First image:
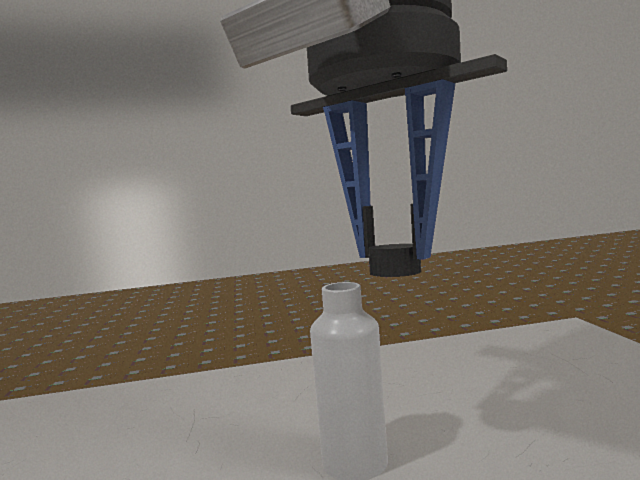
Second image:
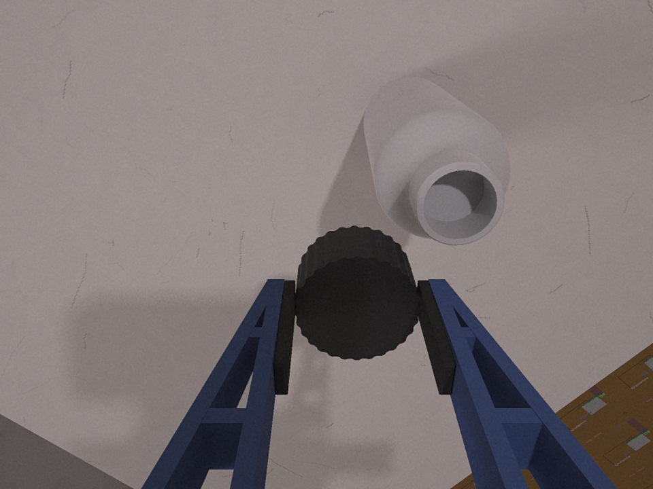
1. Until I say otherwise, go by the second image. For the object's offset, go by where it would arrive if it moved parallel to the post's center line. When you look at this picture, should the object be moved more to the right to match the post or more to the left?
right
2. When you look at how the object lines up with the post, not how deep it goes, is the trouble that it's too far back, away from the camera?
Yes
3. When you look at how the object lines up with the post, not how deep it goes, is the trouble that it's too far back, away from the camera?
Yes
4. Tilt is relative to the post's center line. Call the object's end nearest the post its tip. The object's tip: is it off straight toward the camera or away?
Toward, by 4°.
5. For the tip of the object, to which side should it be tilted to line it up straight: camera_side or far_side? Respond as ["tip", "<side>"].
["tip", "far_side"]
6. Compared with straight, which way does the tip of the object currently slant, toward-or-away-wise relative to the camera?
Toward the camera
